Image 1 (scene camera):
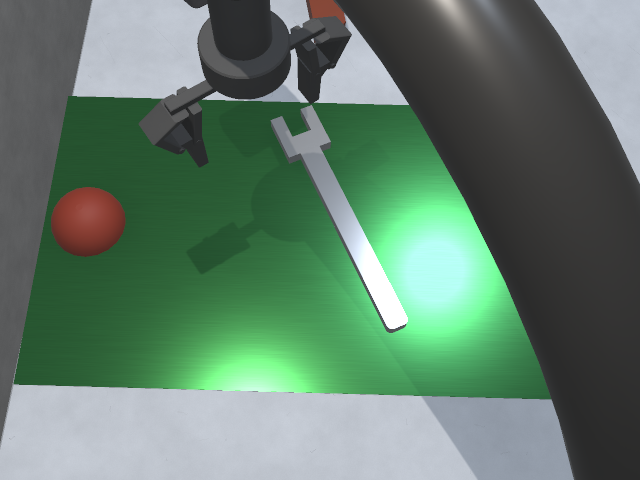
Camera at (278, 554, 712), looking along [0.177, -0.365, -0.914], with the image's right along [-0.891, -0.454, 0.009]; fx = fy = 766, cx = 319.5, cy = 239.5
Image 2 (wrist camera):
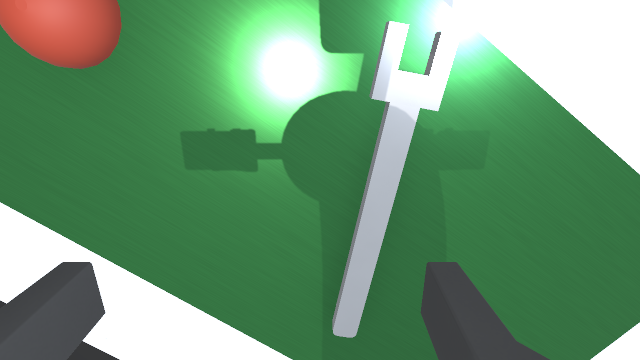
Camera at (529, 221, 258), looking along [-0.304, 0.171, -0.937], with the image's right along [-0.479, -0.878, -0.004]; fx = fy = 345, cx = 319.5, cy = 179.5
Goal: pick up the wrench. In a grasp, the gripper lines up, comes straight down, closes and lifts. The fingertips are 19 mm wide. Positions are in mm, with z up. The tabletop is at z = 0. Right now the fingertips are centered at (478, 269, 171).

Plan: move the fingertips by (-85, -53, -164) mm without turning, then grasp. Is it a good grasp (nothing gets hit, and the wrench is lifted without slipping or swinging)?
Yes.

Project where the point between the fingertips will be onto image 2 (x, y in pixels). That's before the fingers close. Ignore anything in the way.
(407, 208)

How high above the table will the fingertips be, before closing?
7 mm

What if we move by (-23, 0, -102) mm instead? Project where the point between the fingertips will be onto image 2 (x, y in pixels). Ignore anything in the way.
(309, 207)

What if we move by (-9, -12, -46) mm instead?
(312, 224)
